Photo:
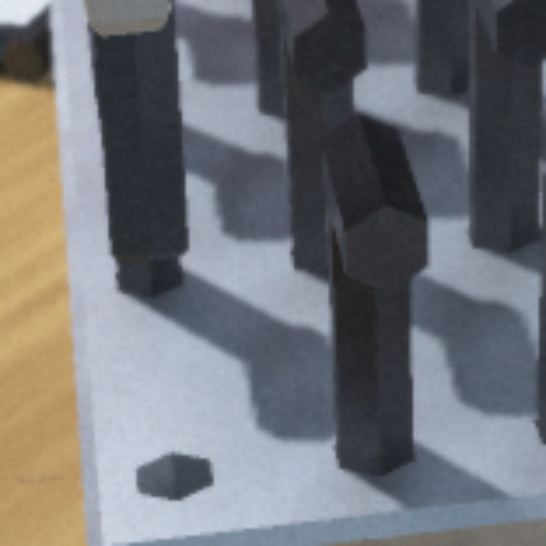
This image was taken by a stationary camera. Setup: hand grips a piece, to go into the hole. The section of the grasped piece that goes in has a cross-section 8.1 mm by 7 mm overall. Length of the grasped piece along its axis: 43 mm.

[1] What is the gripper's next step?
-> Tilt the piece's upper end 2.4 degrees left and 21.0 degrees to the near side, pivoting on its lower end. Roll it 3.4 degrees counterclockwise, as seen from its upper end. Then slide it straight in.
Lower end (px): (150, 255)
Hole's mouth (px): (174, 476)
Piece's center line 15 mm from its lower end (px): (139, 81)
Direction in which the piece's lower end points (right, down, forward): [0.08, 0.92, 0.37]
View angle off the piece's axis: 82.7 degrees
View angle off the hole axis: 56.1 degrees
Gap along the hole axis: 24.0 mm
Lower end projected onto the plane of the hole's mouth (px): (174, 476)
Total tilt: 21.1 degrees
